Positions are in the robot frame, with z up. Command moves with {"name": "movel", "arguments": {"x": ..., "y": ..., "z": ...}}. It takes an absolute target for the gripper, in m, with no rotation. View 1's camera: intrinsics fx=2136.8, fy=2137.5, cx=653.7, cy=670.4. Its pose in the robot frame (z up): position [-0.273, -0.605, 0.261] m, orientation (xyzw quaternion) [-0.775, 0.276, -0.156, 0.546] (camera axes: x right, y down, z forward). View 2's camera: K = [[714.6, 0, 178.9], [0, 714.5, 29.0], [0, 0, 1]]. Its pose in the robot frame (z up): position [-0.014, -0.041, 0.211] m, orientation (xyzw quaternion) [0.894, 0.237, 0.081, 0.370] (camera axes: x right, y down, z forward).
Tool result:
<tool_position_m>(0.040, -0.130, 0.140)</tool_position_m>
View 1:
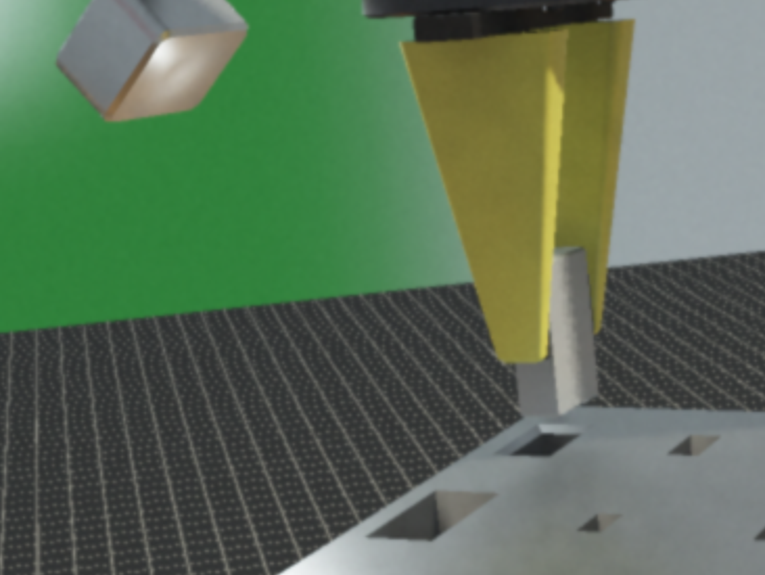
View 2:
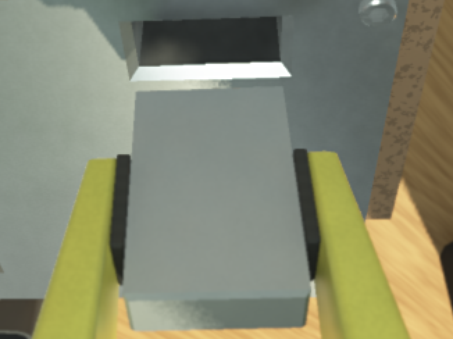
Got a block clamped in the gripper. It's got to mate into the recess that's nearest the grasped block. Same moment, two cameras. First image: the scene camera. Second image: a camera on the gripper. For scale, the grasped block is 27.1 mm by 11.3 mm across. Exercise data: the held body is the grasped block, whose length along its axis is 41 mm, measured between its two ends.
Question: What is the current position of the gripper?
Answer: (0.040, -0.130, 0.140)
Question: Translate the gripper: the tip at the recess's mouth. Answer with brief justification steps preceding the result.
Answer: Now at (0.040, -0.130, 0.140)
Move by (-0.003, 0.005, -0.009)
x: 0.040 - 0.003 = 0.037
y: -0.130 + 0.005 = -0.125
z: 0.140 - 0.009 = 0.131
Answer: {"name": "movel", "arguments": {"x": 0.037, "y": -0.125, "z": 0.131}}
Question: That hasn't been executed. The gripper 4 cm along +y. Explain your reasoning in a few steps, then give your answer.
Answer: Now at (0.040, -0.130, 0.140)
Move by (0.000, 0.040, 0.000)
x: 0.040 + 0.000 = 0.040
y: -0.130 + 0.040 = -0.090
z: 0.140 + 0.000 = 0.140
Answer: {"name": "movel", "arguments": {"x": 0.040, "y": -0.090, "z": 0.140}}
